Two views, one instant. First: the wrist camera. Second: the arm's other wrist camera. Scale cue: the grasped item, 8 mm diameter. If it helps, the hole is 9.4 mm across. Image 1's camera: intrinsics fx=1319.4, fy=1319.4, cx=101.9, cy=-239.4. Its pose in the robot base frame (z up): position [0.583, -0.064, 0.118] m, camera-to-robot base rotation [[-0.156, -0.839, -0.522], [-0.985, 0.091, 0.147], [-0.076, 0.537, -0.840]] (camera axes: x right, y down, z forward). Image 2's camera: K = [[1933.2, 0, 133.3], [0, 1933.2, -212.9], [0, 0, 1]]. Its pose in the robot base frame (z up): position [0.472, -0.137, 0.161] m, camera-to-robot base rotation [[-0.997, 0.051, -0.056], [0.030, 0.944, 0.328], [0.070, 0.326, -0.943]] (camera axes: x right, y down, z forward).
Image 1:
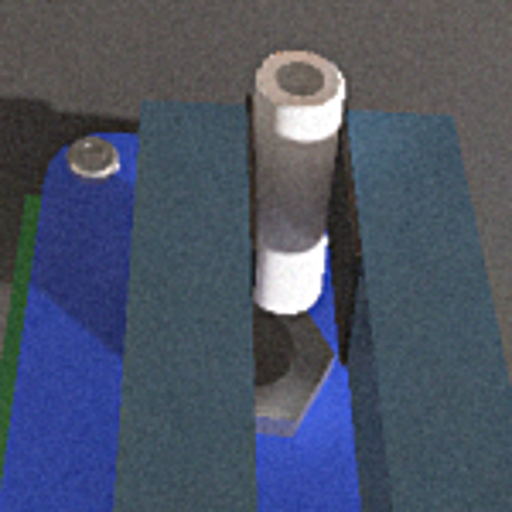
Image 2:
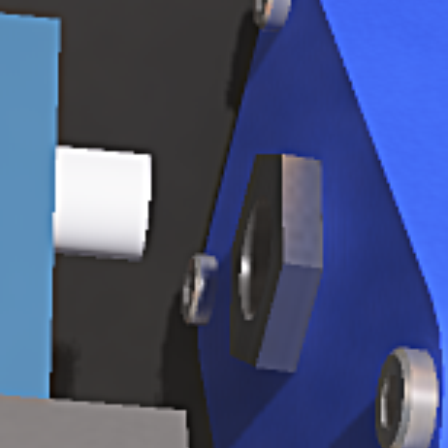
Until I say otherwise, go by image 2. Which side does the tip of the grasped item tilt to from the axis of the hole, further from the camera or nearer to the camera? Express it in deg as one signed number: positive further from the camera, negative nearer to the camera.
-5
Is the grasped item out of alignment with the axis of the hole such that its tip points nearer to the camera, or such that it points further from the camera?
Nearer
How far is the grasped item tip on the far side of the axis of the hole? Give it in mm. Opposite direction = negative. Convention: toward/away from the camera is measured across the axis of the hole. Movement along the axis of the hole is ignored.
0.4
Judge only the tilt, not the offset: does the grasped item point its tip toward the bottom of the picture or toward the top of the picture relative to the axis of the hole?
Up
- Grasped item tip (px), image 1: (280, 279)
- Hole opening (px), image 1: (250, 344)
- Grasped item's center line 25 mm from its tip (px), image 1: (297, 100)
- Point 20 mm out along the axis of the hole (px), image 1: (278, 222)
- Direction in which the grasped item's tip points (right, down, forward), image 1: [0.00, 0.87, 0.50]
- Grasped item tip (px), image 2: (143, 207)
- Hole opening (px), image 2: (255, 256)
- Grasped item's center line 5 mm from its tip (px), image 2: (79, 201)
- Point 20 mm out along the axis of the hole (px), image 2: (1, 220)
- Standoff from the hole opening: 9.2 mm
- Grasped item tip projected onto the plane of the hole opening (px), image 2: (258, 224)
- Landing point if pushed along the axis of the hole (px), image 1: (268, 332)
